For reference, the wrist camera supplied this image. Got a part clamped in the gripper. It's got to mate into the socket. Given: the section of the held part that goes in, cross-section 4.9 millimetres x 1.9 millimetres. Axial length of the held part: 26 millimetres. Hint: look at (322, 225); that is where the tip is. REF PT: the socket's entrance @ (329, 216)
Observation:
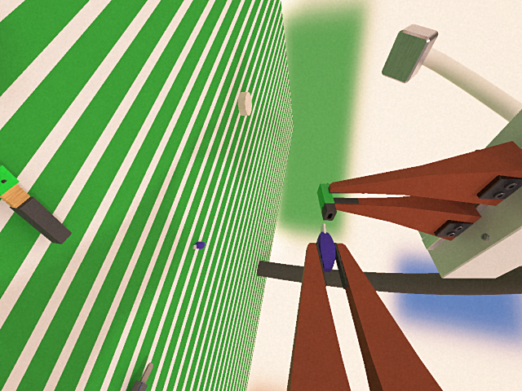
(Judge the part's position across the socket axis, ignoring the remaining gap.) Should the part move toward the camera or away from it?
away
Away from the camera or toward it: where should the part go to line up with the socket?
Away from it
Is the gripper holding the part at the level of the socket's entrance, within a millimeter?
no
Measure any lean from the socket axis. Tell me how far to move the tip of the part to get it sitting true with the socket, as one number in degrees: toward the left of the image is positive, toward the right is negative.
6°
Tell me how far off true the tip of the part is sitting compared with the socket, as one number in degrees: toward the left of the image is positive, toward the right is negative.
-6°
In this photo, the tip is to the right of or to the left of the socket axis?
left
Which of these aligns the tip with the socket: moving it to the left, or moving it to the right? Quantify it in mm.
5 mm right
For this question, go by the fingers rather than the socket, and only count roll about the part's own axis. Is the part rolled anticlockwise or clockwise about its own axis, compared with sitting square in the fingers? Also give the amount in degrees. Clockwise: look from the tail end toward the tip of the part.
Unclear from this view: somewhere between 32° clockwise and 20° anticlockwise. I'd look again from closer, or from another side.
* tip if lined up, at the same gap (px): (333, 232)
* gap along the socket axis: 11 mm
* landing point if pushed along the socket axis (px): (319, 209)
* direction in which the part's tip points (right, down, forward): [0.09, -0.77, 0.63]
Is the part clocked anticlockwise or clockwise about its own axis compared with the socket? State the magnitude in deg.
Can't tell exactly from this view: probably between 49° clockwise and 2° anticlockwise. A closer look or another angle would help.
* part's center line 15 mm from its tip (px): (325, 249)
